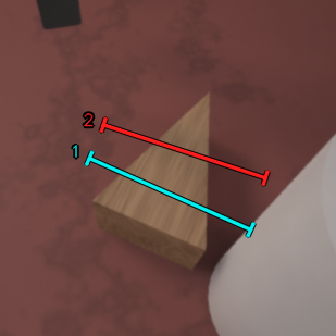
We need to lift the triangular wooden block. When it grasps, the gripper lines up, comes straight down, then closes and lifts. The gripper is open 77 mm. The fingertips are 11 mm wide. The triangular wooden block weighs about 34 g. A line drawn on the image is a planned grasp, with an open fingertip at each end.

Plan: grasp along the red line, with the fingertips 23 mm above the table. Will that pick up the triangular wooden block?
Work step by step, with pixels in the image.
Open fingertips: (103, 124) and (265, 177)
Way in: clear.
The fingers overlap it by 12 mm from their tips.
Width at the pads: 21 mm
Once gripped, the pads press on it about 20° from head-on.
Weight: about 34 g
Center of mass: (166, 192), 20 mm horizontally from the middle of where it's gripped
The pads can hold that.
Answer: Yes.
